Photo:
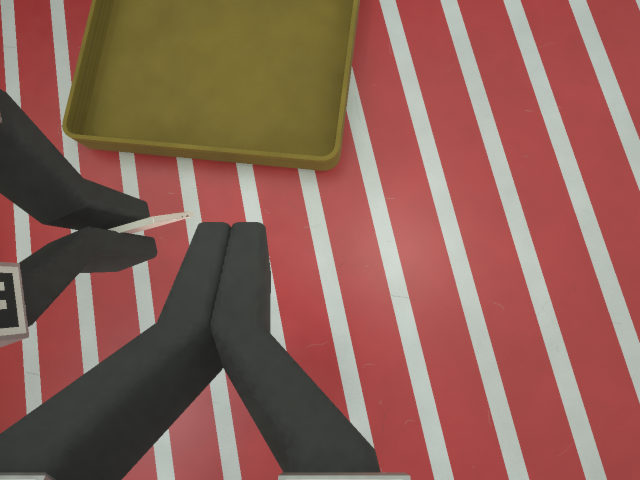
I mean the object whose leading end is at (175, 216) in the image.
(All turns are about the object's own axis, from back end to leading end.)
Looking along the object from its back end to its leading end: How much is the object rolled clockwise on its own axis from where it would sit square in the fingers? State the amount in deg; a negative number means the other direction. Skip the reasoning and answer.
15
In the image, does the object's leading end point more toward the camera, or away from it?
toward
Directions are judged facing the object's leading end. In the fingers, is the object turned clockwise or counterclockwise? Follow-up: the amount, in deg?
15° counterclockwise
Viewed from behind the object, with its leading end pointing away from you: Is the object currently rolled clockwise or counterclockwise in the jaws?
clockwise
